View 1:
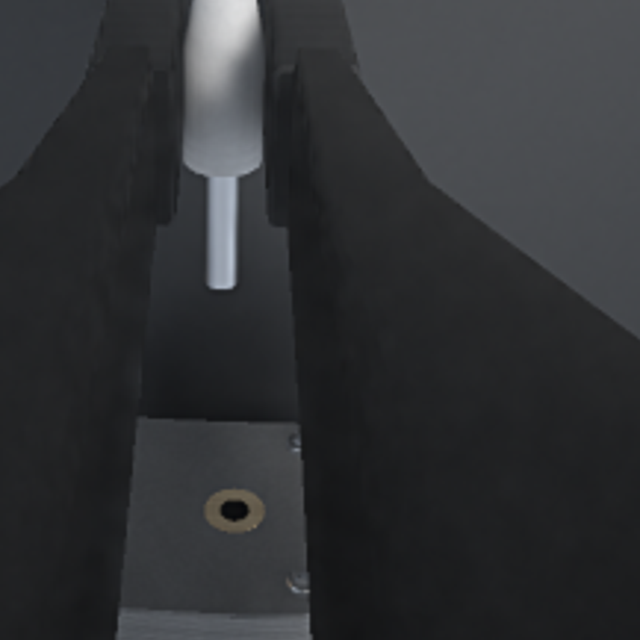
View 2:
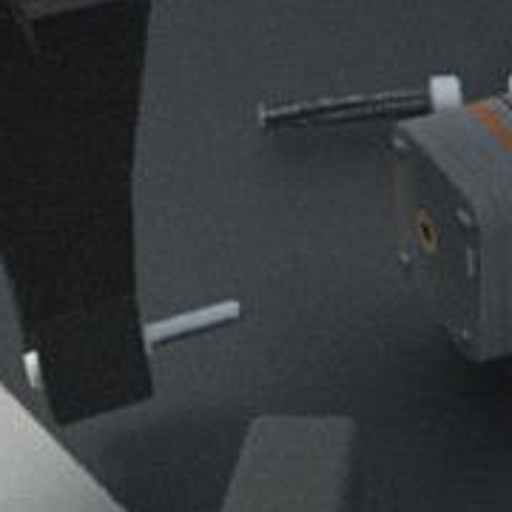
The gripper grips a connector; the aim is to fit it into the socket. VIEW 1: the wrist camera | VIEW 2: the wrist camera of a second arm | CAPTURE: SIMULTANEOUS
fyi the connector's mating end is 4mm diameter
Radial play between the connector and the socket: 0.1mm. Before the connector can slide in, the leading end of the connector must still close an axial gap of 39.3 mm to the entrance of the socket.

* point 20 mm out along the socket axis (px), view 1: (238, 413)
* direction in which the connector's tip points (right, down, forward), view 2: [0.91, -0.28, 0.31]
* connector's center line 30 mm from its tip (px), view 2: (79, 357)
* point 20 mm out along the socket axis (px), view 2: (329, 260)
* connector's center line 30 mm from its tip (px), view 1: (223, 61)
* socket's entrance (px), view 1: (234, 510)
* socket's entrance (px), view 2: (426, 232)
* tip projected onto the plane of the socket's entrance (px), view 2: (432, 251)
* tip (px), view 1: (220, 283)
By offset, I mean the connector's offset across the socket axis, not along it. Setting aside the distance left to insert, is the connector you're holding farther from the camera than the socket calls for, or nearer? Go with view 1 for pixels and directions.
Farther
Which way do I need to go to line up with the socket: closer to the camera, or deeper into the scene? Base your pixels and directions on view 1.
Closer to the camera.
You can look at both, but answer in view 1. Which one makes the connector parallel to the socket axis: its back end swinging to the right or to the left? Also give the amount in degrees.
0.0°
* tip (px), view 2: (238, 309)
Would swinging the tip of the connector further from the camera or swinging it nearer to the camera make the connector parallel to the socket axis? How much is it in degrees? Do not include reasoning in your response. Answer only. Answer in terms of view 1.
0.0°
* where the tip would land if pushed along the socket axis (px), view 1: (216, 494)
